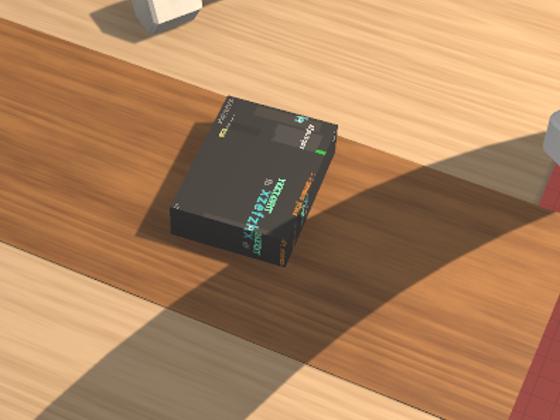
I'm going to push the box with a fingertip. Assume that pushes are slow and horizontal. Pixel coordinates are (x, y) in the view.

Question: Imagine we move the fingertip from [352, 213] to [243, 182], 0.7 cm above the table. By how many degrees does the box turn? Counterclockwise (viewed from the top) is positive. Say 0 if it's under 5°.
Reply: 0

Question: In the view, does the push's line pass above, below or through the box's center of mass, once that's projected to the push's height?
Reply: Through it

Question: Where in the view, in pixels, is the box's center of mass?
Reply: [255, 178]

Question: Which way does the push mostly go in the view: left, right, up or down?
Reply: left
